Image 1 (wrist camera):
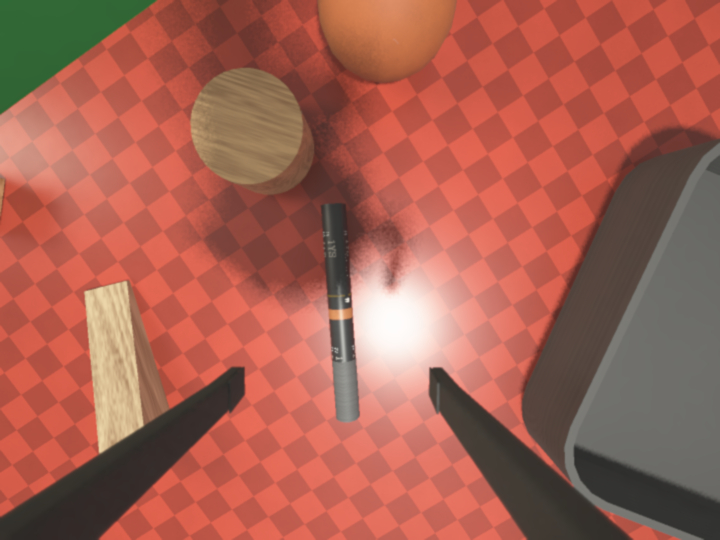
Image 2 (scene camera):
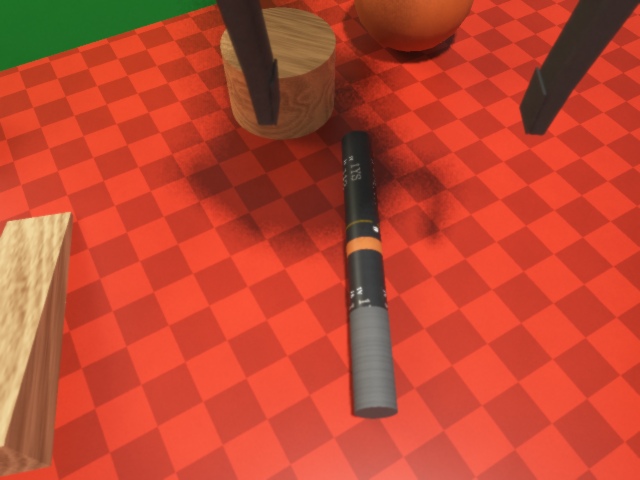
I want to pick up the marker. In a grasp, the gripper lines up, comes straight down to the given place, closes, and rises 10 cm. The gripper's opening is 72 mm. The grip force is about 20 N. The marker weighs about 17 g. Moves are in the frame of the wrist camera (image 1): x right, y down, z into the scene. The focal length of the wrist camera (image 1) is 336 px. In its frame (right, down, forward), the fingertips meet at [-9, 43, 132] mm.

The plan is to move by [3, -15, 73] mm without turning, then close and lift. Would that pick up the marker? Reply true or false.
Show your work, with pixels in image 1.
Open fingertips: [290, 316] and [408, 317]
Their height above the table: 23 mm
Way in: clear.
Between the pads: nothing. They close 7 mm short of it.
Answer: false

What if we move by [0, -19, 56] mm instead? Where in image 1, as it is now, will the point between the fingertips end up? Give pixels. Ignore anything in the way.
[343, 314]

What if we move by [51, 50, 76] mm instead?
[428, 420]
